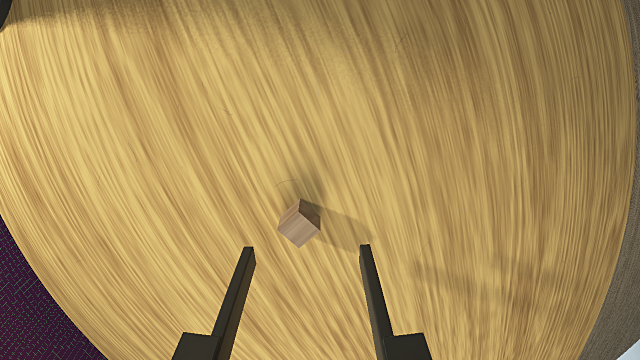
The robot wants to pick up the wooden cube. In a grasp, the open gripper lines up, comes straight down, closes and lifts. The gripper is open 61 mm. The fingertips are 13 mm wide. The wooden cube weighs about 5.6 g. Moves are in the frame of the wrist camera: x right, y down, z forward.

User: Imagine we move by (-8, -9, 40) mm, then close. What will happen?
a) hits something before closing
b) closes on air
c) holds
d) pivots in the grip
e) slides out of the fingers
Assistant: c

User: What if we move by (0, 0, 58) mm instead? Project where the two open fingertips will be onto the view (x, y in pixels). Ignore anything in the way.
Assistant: (271, 236) and (349, 235)

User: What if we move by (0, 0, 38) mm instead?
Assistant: (266, 241) and (352, 240)
